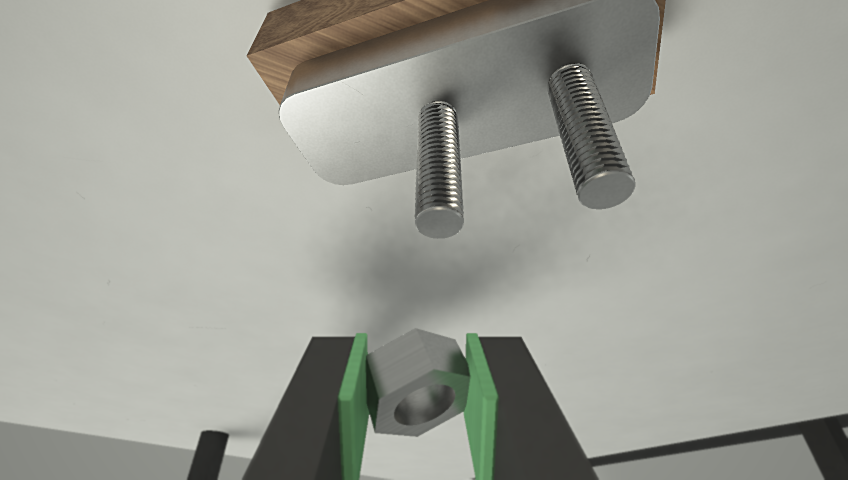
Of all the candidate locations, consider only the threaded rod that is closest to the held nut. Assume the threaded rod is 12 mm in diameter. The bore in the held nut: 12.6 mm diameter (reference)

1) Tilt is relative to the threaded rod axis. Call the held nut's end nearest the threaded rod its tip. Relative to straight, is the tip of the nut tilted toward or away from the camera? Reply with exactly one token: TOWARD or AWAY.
AWAY
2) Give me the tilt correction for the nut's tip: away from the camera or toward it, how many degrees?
Toward the camera, 14°
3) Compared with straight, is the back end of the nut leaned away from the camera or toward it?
Toward the camera
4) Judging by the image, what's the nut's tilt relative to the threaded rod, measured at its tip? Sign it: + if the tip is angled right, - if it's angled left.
-20°
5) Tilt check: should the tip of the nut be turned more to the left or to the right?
right
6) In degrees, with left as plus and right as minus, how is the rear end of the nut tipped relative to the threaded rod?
-20°
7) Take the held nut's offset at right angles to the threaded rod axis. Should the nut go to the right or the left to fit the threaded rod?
It should go to the right.
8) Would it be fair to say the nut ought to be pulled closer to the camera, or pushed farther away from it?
pulled
